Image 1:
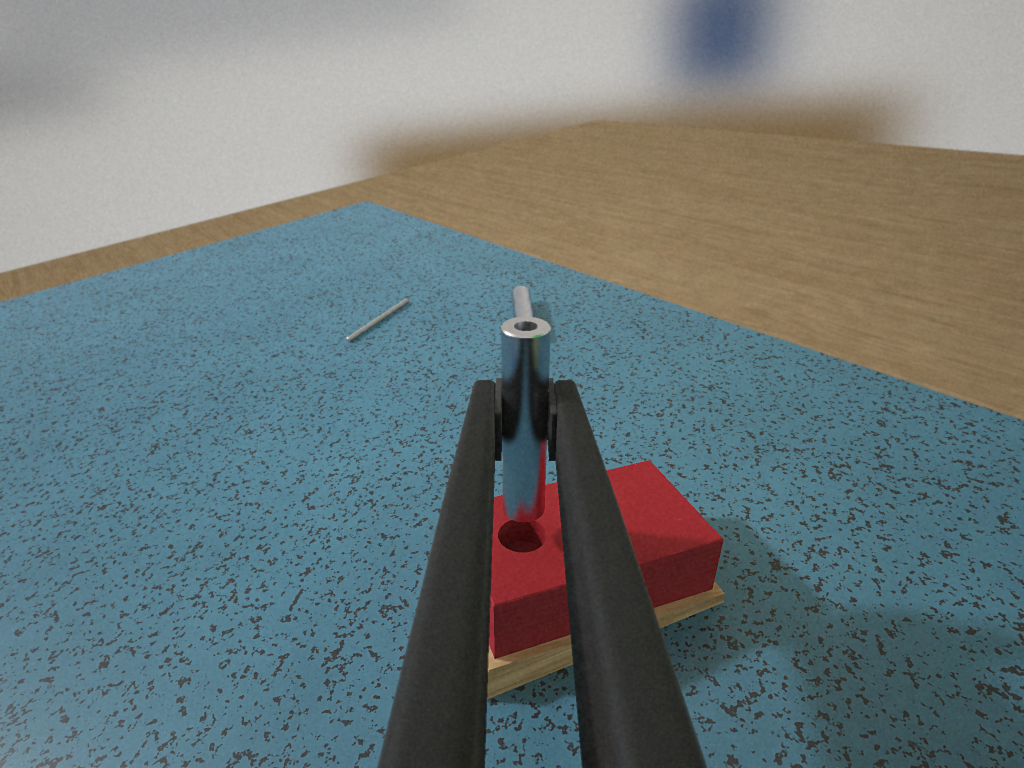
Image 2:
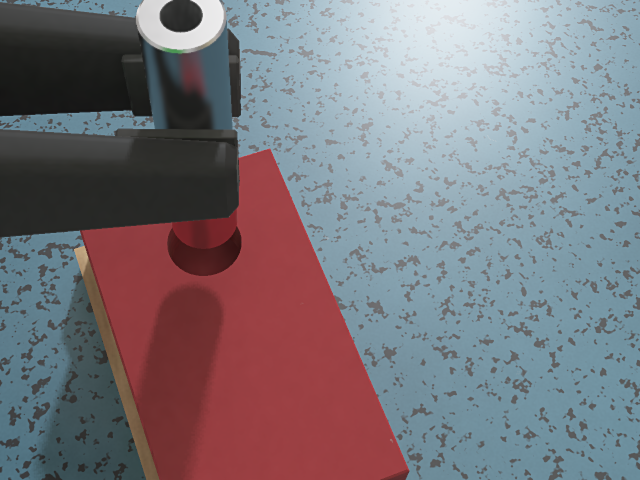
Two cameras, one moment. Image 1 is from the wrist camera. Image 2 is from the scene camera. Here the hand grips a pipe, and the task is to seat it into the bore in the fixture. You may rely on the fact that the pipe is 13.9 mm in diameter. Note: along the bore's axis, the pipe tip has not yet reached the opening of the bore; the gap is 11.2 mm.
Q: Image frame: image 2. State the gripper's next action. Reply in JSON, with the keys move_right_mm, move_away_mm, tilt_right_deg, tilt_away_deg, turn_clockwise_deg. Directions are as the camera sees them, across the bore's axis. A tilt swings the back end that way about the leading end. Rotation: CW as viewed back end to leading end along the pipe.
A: {"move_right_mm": -0.6, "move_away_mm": 0.5, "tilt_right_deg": 0, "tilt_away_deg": 0, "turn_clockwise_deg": 0}

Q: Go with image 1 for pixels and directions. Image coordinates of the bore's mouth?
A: (522, 534)

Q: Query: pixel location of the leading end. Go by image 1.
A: (523, 507)

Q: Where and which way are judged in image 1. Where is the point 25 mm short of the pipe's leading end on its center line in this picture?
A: (524, 445)

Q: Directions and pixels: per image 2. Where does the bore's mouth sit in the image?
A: (204, 242)

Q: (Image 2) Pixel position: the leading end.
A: (204, 219)

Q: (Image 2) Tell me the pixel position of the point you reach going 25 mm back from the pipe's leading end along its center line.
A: (197, 155)

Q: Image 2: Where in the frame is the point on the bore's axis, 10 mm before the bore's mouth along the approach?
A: (201, 220)

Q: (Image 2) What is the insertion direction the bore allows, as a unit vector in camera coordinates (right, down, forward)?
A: [-0.05, 0.46, 0.89]

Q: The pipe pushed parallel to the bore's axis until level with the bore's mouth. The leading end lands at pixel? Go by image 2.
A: (207, 244)

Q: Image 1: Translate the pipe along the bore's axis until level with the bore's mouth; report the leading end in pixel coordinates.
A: (523, 533)
